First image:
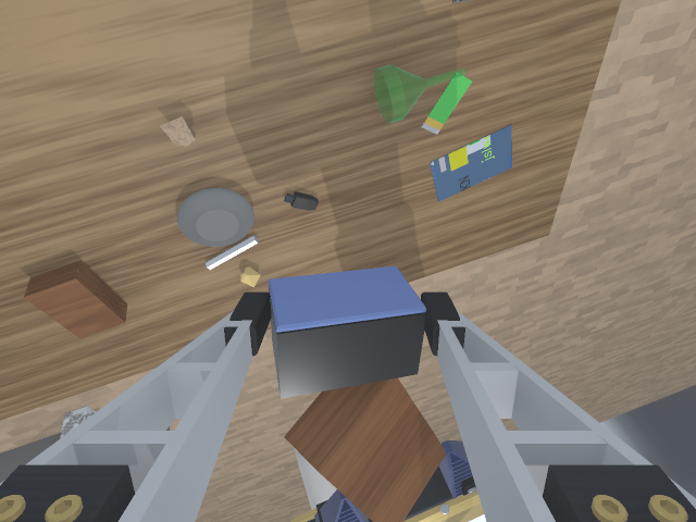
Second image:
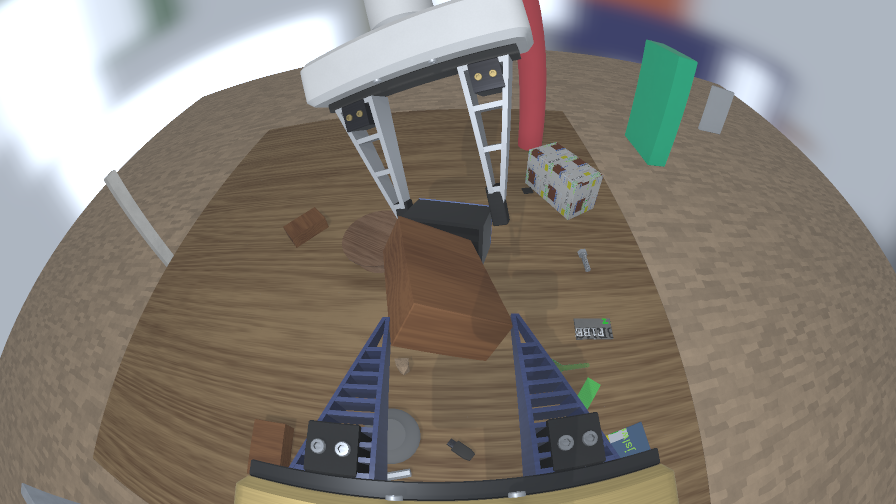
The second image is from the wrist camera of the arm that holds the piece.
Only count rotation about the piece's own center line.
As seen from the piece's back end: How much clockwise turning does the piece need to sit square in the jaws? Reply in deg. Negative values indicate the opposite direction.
-28.2

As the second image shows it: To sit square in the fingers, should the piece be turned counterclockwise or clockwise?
Counterclockwise
